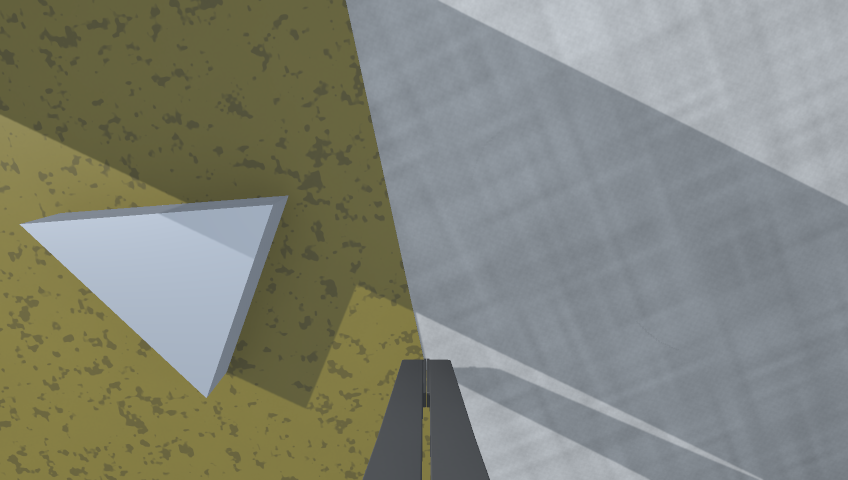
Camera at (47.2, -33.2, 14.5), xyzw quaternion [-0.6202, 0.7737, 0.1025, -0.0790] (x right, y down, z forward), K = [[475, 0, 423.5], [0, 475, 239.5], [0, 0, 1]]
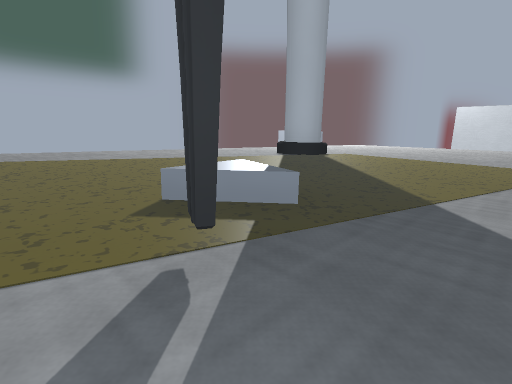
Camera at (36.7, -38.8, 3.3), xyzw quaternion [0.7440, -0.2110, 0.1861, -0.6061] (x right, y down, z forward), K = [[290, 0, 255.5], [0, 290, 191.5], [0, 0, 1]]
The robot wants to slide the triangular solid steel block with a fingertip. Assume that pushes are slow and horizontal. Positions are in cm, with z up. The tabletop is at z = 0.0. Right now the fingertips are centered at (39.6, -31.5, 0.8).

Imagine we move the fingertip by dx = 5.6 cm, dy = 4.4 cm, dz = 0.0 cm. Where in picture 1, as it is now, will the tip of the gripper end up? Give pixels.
(240, 226)

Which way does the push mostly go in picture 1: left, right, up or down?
left

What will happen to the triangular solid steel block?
It slides, and turns counterclockwise by about 25° (seen from above).
